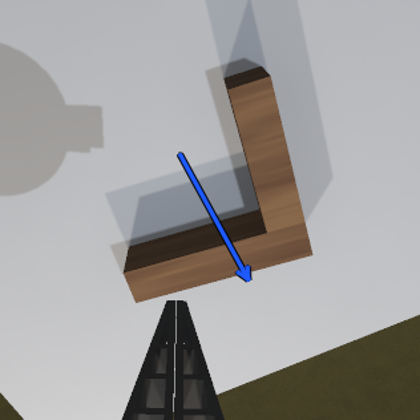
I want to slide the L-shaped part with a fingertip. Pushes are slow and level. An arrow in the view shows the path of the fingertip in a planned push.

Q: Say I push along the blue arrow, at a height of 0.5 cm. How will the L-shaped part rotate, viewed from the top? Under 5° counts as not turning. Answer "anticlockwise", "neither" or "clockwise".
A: anticlockwise
